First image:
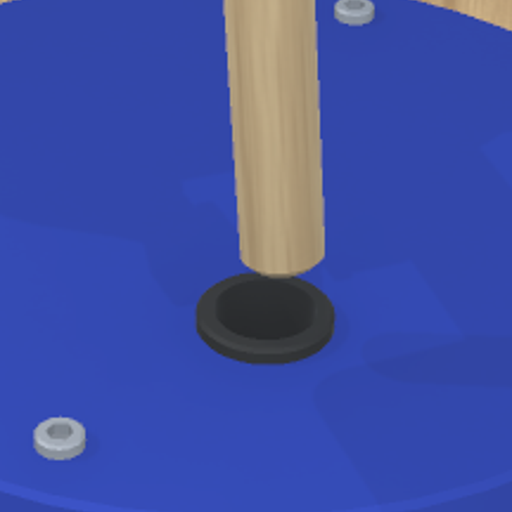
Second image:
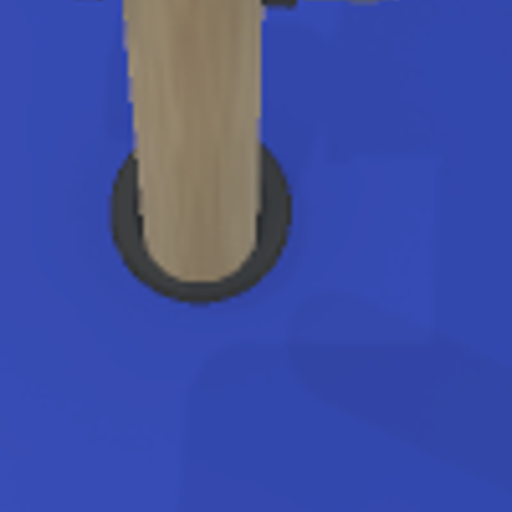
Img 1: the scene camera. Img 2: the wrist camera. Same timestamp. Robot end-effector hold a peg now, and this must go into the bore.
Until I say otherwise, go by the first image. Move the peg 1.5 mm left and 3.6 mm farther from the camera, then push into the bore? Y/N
No. Tilt the peg's top 5° right and 6° closer to the camera, pivoting on its leading end. Then make that move, and slide it straight in.

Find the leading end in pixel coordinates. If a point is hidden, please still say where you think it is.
[283, 261]

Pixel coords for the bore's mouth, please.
[265, 309]

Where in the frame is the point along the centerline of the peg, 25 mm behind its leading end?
[270, 15]

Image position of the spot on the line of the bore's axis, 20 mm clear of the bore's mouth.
[273, 136]

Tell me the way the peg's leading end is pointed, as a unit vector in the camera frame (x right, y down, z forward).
[0.08, 0.82, 0.56]

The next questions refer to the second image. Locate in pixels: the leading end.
[200, 232]

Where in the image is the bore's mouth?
[201, 207]

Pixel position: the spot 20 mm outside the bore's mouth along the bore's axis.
[208, 135]

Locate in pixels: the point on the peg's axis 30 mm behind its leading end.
[194, 55]

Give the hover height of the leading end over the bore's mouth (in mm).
8.4 mm

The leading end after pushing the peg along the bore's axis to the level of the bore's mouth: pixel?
[197, 258]

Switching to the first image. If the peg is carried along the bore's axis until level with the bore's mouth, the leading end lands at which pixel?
[279, 331]

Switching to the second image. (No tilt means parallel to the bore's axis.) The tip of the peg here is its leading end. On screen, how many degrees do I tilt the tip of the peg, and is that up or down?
7°, up

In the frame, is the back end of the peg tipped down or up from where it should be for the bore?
up

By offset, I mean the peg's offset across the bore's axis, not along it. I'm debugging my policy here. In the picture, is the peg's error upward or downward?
Downward

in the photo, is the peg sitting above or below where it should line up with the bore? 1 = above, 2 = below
2
